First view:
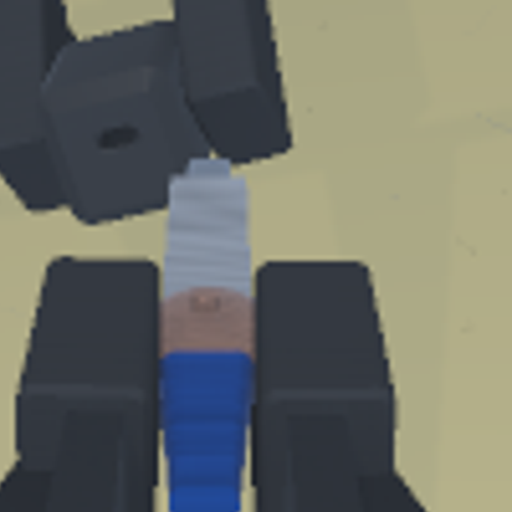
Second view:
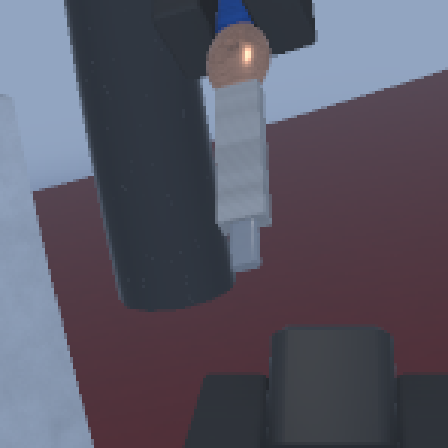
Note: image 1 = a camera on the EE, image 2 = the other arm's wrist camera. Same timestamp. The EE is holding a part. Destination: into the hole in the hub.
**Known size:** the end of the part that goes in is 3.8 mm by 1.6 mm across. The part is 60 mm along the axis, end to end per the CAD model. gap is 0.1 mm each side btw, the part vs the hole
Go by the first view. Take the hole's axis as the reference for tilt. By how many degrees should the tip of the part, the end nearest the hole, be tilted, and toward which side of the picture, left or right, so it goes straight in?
3° to the right
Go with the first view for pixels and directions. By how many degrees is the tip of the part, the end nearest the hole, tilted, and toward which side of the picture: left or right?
3° to the left
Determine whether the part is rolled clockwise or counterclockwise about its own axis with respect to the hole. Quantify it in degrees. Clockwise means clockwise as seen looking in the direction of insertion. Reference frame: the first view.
Unclear from this view: probably between 31 deg clockwise and 0 deg. A closer look or another angle would help.
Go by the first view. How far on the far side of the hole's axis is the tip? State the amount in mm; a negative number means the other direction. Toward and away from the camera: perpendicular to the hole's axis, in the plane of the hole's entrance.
-4.7
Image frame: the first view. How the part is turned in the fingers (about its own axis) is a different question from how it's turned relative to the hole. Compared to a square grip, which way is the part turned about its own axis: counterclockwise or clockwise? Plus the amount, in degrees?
Unclear from this view: probably between 15 deg clockwise and 17 deg counterclockwise. A closer look or another angle would help.
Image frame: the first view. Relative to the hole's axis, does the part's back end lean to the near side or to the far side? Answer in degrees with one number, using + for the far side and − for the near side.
-4
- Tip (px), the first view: (209, 165)
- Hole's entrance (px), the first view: (116, 138)
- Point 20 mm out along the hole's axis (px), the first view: (86, 225)
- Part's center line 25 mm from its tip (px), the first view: (207, 276)
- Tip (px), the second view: (246, 267)
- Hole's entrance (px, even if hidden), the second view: (327, 343)
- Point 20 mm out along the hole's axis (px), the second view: (328, 210)
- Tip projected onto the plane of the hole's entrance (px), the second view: (241, 345)
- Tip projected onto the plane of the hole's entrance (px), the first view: (219, 119)
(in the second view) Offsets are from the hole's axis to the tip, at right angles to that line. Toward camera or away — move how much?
1.1 mm toward the camera.
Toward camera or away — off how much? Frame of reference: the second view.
1.1 mm away from the camera.
